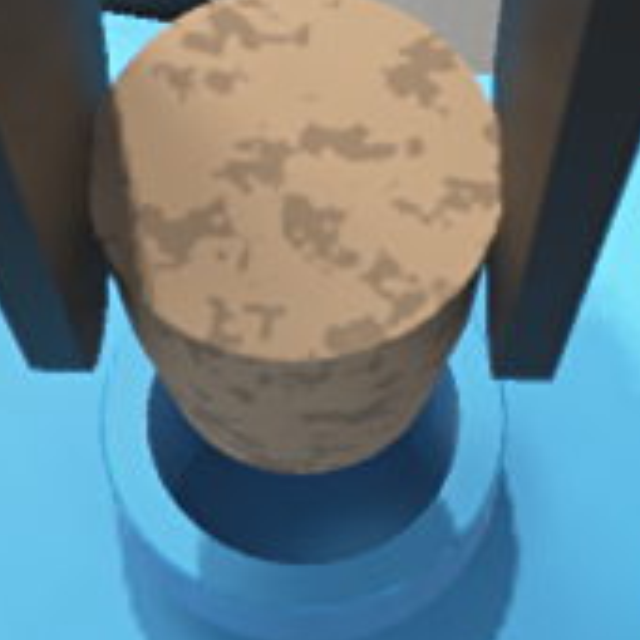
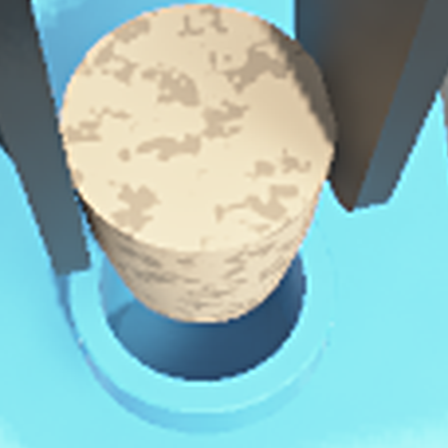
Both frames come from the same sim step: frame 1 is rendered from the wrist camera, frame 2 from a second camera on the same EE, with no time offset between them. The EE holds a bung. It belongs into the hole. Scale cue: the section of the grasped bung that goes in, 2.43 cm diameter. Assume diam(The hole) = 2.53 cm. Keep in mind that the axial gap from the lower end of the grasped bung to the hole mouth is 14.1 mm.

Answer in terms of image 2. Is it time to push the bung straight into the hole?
Yes. It's lined up and straight, so push it straight in.
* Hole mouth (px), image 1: x=303, y=415
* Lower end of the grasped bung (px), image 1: x=301, y=344
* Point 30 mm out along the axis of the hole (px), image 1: x=298, y=248
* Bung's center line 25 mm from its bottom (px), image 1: x=296, y=182
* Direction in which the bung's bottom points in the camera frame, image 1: [0.00, 0.32, 0.95]
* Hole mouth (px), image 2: x=202, y=283
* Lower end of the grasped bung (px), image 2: x=201, y=237
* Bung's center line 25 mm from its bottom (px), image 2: x=198, y=134
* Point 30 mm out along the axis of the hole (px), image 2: x=199, y=176
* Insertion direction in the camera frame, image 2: [0.00, 0.32, 0.95]
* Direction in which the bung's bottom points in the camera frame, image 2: [0.00, 0.32, 0.95]
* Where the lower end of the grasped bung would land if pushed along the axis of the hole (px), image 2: x=202, y=283
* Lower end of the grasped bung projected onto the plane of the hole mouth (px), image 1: x=303, y=415
